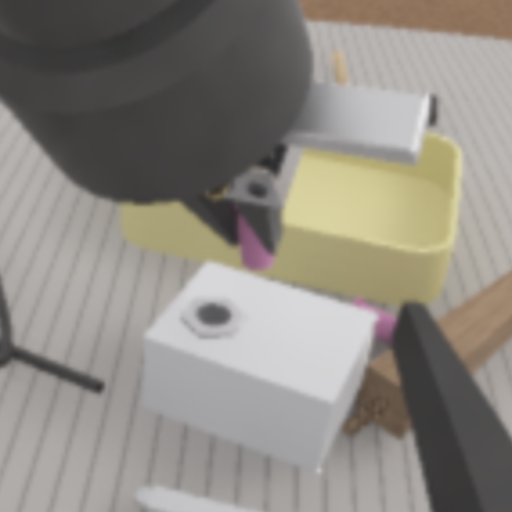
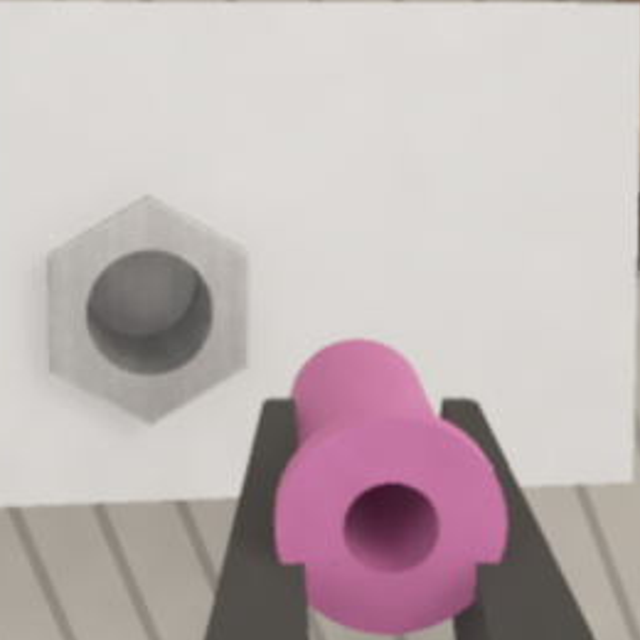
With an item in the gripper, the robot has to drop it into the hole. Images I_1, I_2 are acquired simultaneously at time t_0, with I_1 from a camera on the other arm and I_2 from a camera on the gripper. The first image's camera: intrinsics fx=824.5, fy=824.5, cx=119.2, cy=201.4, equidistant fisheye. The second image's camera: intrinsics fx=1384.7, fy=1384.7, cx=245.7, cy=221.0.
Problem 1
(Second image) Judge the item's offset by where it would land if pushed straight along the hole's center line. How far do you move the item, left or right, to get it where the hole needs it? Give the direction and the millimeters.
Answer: 14.4 mm left
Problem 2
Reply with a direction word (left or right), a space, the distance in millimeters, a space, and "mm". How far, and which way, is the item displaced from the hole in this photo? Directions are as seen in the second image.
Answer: right 14.4 mm
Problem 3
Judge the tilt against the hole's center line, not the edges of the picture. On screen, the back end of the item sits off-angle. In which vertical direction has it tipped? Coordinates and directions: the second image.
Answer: Down
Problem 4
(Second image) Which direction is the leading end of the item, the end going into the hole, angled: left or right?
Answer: right
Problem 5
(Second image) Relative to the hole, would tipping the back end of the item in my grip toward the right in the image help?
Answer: Yes
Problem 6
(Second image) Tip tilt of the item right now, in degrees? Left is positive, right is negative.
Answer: -6°
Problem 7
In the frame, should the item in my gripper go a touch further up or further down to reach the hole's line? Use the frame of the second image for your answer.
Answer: up
